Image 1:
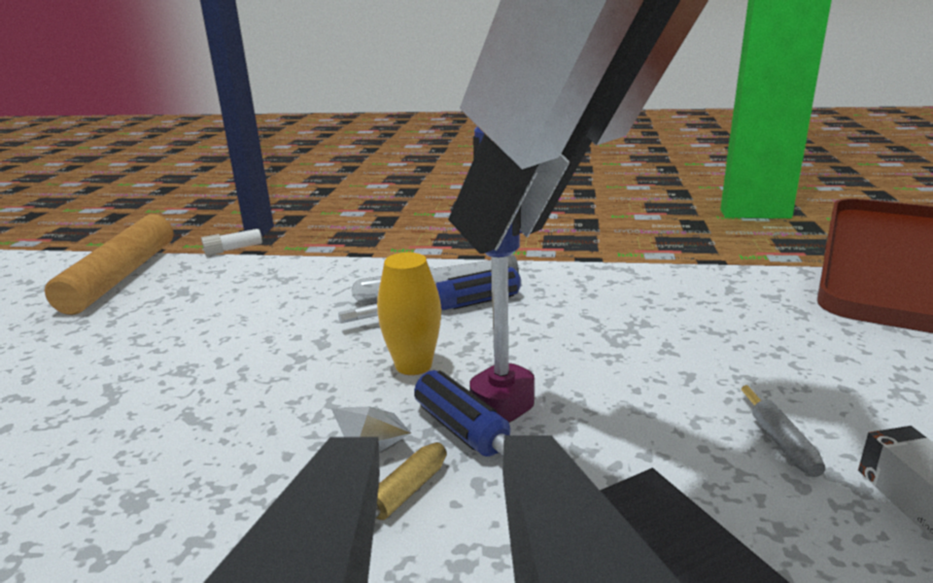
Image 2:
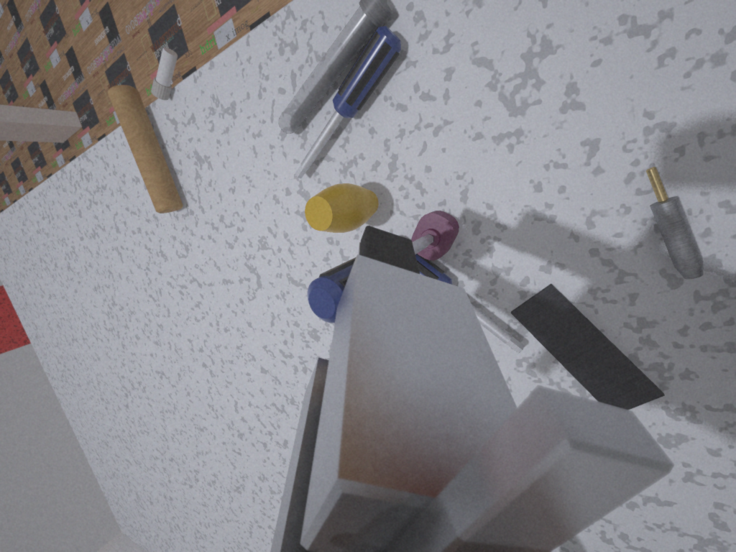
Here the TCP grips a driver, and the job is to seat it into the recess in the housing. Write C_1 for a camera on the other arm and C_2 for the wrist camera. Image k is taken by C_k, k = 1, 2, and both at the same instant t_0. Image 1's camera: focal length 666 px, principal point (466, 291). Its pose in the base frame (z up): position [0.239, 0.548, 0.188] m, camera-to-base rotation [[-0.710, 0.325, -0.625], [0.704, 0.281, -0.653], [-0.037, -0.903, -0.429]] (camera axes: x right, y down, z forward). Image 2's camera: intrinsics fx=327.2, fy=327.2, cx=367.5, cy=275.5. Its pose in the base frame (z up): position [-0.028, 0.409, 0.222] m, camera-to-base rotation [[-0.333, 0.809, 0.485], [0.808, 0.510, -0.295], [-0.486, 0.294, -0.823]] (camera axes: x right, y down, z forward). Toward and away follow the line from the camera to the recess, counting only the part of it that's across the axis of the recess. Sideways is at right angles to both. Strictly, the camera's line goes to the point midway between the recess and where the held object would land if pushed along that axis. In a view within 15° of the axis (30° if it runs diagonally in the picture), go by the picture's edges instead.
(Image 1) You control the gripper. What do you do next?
It's lined up and straight, so slide it straight in.
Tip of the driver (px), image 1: (501, 372)
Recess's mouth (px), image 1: (501, 372)
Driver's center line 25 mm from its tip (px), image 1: (500, 325)
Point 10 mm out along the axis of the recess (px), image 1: (501, 354)
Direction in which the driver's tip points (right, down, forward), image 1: [0.04, 0.90, 0.43]
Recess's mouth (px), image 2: (429, 239)
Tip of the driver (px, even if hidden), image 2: (429, 239)
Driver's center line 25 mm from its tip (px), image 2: (414, 247)
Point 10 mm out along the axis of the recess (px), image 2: (423, 242)
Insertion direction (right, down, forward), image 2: [0.49, -0.29, 0.82]
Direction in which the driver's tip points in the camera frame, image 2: [0.49, -0.29, 0.82]
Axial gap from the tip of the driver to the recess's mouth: 0.0002 m
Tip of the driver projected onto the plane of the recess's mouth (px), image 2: (429, 239)
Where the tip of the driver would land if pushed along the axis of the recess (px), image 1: (501, 372)
